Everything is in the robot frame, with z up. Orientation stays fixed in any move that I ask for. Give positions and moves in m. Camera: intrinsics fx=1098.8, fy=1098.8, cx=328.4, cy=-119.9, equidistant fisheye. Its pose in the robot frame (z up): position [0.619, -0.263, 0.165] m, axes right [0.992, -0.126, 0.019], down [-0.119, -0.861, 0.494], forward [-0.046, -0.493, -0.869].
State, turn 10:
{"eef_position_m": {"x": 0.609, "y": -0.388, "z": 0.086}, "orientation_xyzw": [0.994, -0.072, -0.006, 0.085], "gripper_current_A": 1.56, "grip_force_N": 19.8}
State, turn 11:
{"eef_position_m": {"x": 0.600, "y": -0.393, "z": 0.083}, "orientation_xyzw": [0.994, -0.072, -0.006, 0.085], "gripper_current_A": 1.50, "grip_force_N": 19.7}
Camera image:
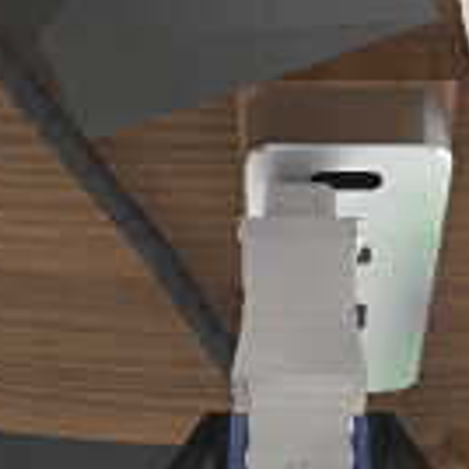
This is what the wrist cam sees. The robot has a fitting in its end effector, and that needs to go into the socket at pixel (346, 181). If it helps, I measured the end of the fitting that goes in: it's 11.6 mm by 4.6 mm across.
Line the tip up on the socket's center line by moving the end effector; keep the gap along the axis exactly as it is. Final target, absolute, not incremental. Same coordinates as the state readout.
{"x": 0.608, "y": -0.393, "z": 0.083}
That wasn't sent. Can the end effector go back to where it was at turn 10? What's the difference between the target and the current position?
{"x": 0.009, "y": 0.005, "z": 0.003}
